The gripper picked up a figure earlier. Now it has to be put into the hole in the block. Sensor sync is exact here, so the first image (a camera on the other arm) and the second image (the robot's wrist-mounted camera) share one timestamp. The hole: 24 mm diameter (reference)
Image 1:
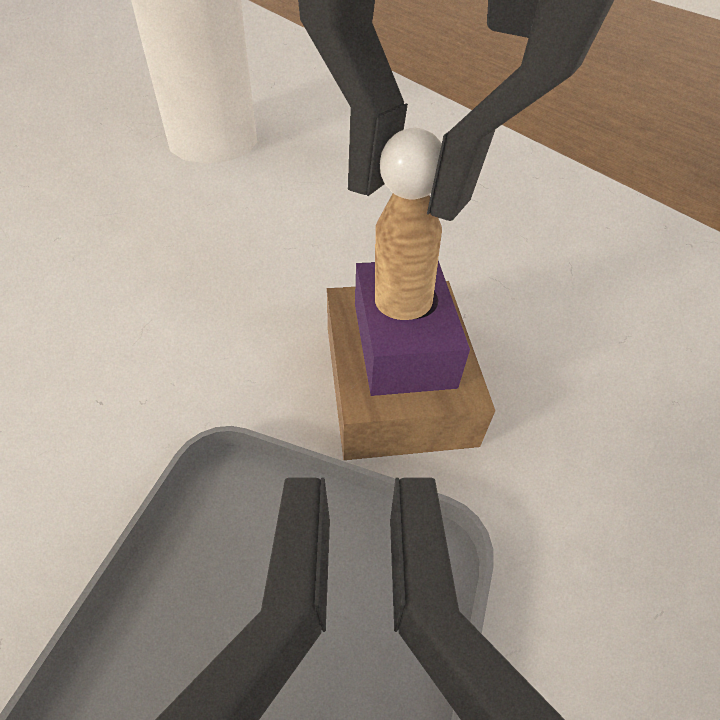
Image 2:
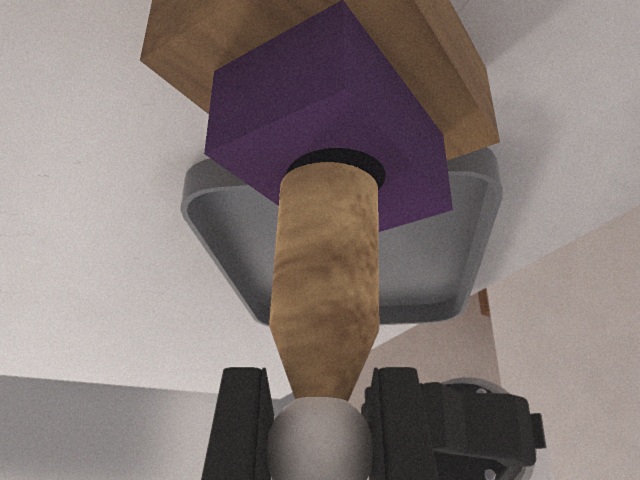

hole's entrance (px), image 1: [409, 298]
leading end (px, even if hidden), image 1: [403, 299]
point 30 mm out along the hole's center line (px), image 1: [418, 238]
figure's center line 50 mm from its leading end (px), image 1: [411, 191]
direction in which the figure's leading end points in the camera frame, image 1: [0.02, 0.63, 0.78]
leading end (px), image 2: [329, 187]
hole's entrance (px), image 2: [335, 178]
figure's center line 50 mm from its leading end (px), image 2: [321, 398]
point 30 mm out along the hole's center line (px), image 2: [337, 295]
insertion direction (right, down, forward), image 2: [0.00, -0.89, 0.46]
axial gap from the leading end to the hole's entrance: 0.0009 m
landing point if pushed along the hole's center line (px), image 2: [329, 184]
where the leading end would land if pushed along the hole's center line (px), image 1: [403, 301]

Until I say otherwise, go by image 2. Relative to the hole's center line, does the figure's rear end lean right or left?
left

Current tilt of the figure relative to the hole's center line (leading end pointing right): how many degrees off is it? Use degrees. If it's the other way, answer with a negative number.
2

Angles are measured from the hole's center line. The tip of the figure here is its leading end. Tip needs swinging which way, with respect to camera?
Away from the camera.

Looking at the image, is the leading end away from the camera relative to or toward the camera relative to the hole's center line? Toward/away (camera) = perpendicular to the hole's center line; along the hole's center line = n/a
away
